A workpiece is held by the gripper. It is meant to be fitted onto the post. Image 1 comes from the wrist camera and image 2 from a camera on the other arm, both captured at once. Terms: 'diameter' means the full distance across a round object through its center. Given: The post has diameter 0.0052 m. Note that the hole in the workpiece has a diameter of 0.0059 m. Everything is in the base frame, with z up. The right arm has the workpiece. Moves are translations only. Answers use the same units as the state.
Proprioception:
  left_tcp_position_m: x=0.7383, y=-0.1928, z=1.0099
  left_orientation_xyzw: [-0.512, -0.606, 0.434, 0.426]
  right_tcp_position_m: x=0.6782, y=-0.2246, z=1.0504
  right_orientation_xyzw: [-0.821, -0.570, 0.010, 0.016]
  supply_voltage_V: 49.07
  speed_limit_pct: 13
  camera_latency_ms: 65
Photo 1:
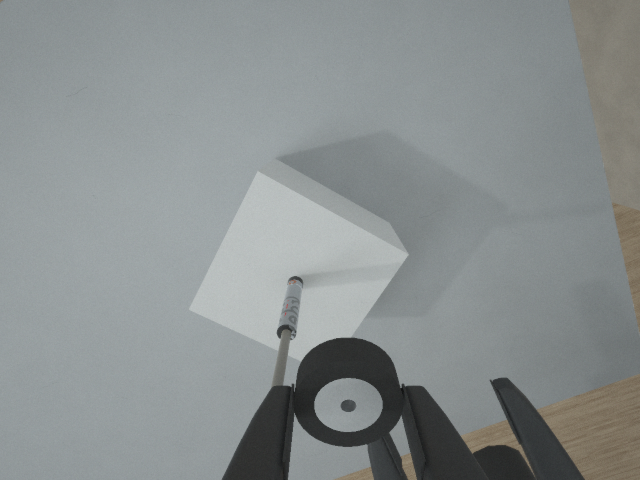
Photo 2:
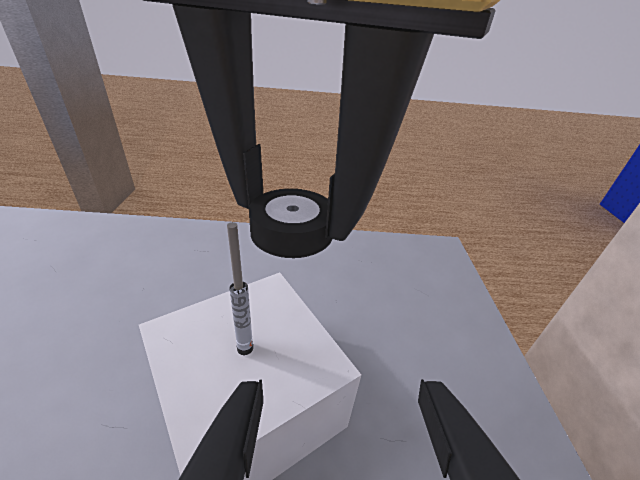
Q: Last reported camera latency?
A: 65 ms
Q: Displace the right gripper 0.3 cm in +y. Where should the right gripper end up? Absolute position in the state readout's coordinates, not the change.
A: x=0.6782, y=-0.2216, z=1.0504
